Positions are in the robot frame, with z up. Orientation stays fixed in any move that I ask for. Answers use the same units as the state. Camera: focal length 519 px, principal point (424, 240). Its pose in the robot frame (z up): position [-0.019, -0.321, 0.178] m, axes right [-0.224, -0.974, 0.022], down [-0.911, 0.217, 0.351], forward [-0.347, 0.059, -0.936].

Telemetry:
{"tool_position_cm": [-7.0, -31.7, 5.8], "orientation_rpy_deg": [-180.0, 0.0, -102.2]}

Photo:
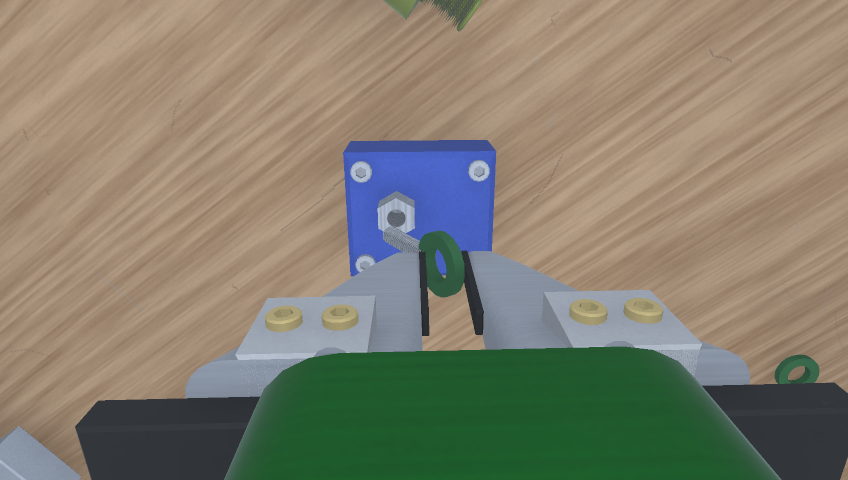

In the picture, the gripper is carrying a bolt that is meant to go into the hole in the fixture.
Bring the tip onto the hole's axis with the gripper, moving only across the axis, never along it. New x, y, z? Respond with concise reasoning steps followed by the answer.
Now at [-7.0, -31.7, 5.8]
Move by [0.1, -0.2, 0.0]
x: -7.0 + 0.1 = -6.9
y: -31.7 - 0.2 = -31.9
z: 5.8 + 0.0 = 5.8
Answer: [-6.9, -31.9, 5.8]
